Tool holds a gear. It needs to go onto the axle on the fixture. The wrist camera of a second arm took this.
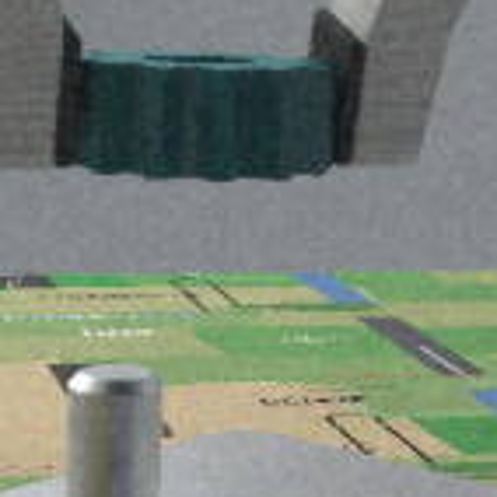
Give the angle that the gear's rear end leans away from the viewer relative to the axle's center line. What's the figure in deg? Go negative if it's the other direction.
0

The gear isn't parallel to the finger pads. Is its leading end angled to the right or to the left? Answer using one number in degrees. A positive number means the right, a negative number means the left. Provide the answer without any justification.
0

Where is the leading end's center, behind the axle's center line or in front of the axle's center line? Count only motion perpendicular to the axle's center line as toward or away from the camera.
in front

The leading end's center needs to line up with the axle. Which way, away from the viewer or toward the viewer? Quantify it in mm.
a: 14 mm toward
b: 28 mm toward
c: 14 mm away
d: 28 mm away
c
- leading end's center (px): (196, 164)
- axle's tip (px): (116, 372)
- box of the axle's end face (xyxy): [80, 363, 151, 380]
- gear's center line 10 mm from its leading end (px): (199, 84)
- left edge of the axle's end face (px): (80, 371)
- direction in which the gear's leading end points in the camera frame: [-0.03, 0.99, 0.10]
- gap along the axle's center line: 30 mm
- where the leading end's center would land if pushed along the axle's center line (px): (188, 398)
